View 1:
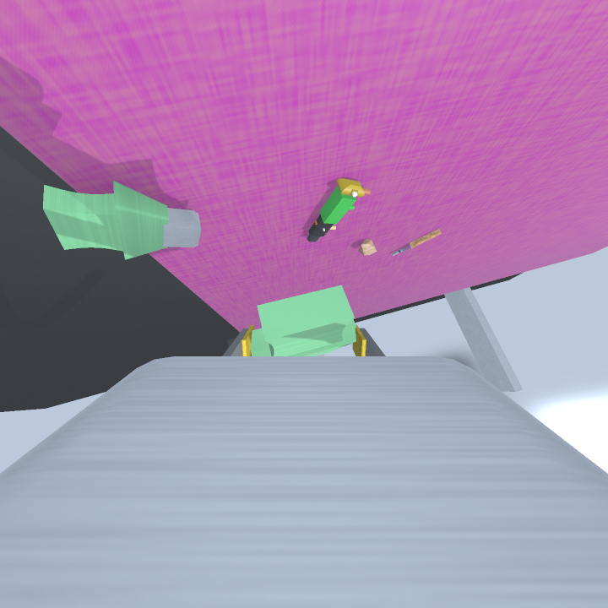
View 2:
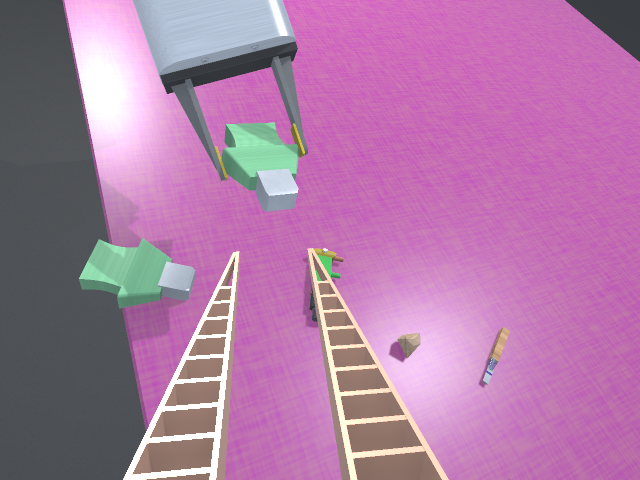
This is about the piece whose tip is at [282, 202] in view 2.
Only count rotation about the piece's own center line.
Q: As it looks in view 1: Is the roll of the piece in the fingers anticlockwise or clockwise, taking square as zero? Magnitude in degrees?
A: anticlockwise, 15.9 degrees
